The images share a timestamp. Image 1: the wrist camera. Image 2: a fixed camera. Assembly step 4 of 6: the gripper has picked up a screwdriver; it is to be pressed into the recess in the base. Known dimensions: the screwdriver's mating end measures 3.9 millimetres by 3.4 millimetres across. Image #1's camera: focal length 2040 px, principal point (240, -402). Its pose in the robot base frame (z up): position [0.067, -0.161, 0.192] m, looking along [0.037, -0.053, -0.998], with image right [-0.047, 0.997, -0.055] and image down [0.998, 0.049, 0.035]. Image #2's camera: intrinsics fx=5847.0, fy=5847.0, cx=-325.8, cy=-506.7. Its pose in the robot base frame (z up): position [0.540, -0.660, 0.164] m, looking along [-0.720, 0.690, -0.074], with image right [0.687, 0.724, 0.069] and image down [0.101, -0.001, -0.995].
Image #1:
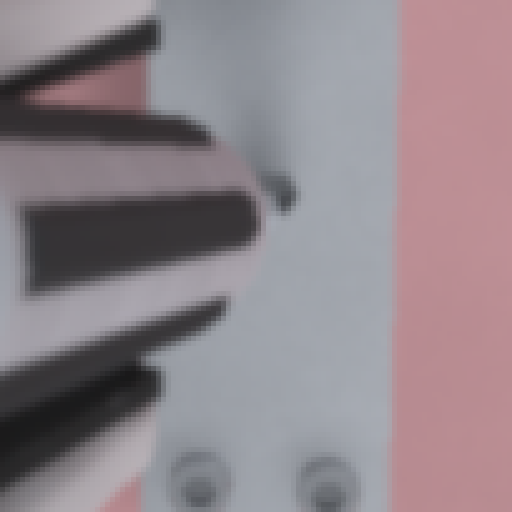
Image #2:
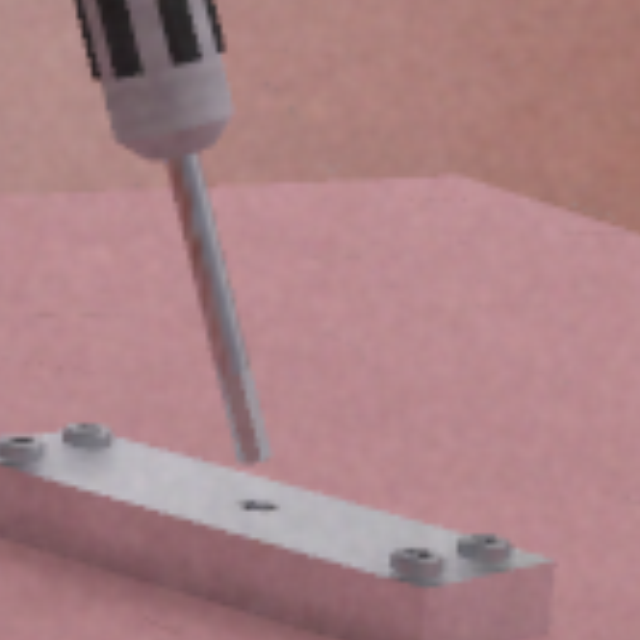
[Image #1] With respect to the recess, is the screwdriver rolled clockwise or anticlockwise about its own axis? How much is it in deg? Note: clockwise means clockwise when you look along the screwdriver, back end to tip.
Unclear from this view: somewhere between 8° clockwise and 20° anticlockwise. A closer look or another angle would help.

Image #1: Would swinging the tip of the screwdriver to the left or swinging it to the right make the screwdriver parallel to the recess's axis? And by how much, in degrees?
left, 9°

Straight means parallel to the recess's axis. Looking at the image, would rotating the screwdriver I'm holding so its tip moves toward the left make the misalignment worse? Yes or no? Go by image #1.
No

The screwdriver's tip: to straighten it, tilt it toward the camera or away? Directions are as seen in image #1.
Toward, by 16°.

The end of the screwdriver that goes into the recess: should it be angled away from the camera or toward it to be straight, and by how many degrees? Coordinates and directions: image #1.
Toward the camera, 16°
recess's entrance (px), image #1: (274, 193)
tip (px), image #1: (260, 212)
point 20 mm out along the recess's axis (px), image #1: (265, 273)
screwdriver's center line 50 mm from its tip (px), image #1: (133, 230)
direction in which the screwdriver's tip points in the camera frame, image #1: [0.18, 0.26, 0.95]
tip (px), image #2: (255, 461)
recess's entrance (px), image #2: (257, 506)
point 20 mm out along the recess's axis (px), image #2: (271, 329)
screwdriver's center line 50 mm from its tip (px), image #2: (149, 21)
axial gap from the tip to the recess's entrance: 5.2 mm
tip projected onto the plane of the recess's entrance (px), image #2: (251, 507)
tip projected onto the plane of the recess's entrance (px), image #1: (263, 192)
